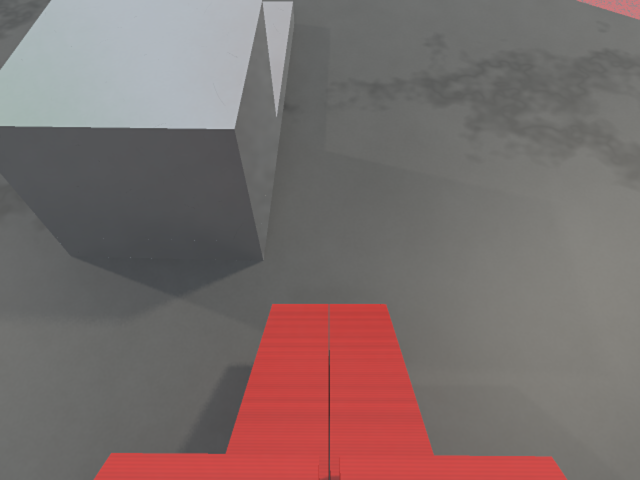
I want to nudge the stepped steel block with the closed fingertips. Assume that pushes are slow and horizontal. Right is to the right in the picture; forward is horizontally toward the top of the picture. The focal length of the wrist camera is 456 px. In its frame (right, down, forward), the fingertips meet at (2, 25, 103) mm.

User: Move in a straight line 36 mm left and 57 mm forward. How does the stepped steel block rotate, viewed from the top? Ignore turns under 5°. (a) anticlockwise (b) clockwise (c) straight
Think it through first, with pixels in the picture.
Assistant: The push goes from (329, 351) to (207, 169).
In the picture, it goes mostly up.
The center of mass is at (177, 113). Projected to the push's height, it's at (186, 140).
The push's line passes through the center of mass.
Pushing up, through the center of mass, slides it with almost no turn.
Answer: c
